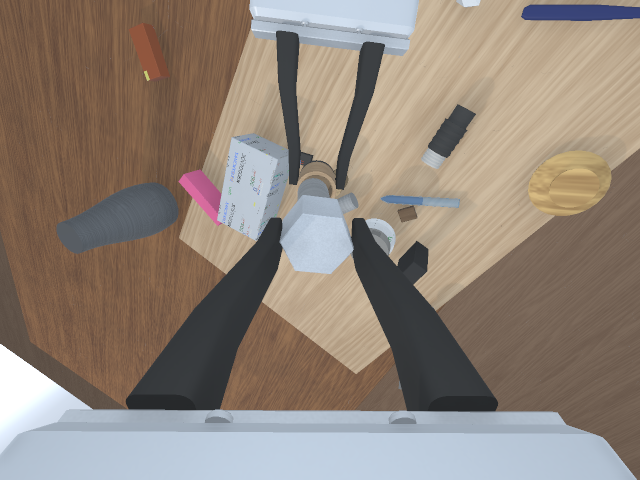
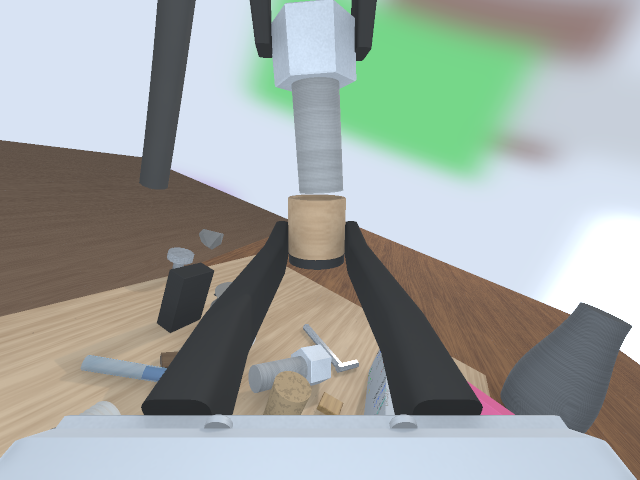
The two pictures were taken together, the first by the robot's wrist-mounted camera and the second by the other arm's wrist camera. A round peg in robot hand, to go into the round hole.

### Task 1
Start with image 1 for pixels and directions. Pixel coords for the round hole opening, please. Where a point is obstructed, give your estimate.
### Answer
(316, 191)

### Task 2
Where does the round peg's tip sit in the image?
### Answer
(313, 193)

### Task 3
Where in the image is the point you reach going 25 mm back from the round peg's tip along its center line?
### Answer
(314, 207)

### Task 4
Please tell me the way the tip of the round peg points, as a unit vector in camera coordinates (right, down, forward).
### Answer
[-0.05, -0.49, 0.87]

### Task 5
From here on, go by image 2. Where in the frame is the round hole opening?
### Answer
(316, 197)

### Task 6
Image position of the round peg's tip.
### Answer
(321, 191)

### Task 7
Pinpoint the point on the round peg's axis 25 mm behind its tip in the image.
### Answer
(318, 136)

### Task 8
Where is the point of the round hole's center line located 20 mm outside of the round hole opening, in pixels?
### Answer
(317, 153)

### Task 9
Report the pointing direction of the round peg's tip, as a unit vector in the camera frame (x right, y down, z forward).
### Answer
[0.06, 0.97, 0.24]

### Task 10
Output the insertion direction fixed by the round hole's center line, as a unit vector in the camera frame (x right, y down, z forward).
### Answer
[-0.01, 0.97, 0.25]

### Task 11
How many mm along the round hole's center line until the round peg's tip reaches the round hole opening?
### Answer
3 mm

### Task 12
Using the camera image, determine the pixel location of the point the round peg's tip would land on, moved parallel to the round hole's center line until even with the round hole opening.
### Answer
(321, 197)

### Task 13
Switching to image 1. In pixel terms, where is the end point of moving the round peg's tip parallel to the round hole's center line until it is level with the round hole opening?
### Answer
(313, 191)

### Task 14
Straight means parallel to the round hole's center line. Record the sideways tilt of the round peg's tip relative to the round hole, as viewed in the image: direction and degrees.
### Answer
Left, 4°

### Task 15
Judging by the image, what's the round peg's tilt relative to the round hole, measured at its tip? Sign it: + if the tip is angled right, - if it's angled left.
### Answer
-4°

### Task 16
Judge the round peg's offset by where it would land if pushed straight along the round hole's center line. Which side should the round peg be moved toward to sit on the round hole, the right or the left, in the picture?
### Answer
right
